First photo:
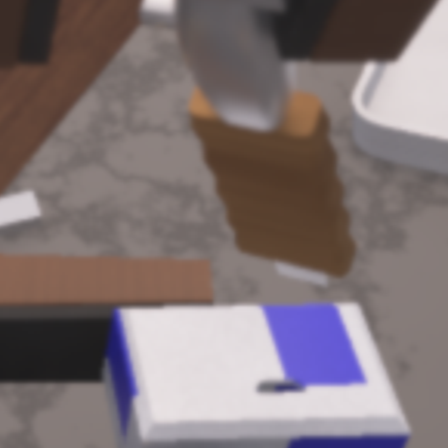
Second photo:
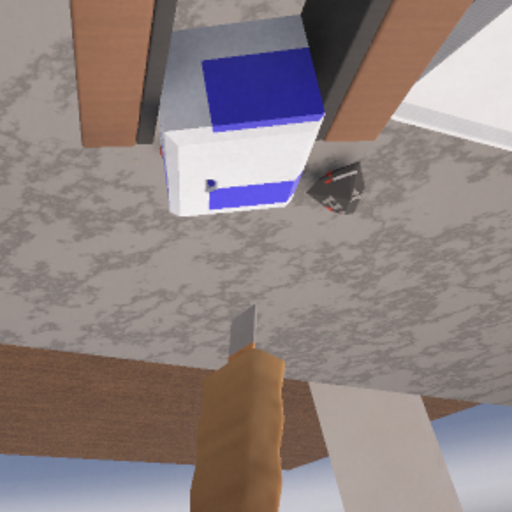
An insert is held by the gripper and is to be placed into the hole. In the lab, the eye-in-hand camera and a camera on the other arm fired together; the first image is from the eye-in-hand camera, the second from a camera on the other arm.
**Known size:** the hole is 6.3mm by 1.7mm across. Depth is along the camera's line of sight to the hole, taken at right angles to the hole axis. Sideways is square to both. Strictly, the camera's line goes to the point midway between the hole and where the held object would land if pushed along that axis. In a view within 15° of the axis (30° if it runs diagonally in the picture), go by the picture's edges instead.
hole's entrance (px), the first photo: (280, 386)
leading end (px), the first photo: (303, 275)
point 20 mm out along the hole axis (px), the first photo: (313, 278)
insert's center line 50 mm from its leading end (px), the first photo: (235, 43)
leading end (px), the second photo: (246, 313)
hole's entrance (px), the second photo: (210, 186)
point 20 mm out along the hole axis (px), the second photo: (233, 329)
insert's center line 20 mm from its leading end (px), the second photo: (235, 466)
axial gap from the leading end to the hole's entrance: 18.2 mm
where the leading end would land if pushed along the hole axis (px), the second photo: (224, 185)
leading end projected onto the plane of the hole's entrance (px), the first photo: (274, 373)

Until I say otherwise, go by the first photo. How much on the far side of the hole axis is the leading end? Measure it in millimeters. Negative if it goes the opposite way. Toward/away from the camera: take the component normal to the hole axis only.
1.6

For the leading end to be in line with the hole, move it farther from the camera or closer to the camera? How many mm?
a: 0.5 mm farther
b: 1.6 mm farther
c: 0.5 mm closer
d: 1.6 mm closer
d

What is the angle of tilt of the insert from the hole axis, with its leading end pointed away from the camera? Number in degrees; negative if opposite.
23.3

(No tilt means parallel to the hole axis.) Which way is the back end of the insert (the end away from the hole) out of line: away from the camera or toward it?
Toward it

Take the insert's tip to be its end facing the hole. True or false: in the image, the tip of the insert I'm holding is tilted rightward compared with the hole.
True

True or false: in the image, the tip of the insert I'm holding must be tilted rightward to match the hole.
False

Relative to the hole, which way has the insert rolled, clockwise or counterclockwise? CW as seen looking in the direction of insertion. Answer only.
clockwise

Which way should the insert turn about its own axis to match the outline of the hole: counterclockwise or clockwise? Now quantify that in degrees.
counterclockwise, 30.4°

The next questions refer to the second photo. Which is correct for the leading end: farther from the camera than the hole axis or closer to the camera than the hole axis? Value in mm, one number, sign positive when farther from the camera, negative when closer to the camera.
0.0
